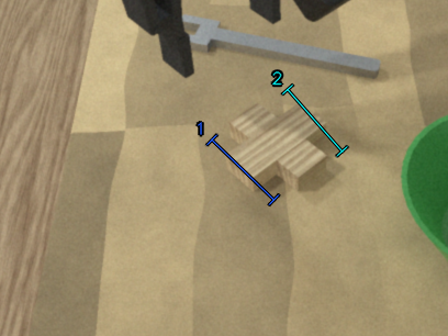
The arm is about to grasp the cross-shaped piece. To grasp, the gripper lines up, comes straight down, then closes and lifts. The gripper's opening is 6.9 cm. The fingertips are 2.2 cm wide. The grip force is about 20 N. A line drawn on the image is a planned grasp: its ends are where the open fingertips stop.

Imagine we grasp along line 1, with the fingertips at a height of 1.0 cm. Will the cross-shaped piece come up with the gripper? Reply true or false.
true
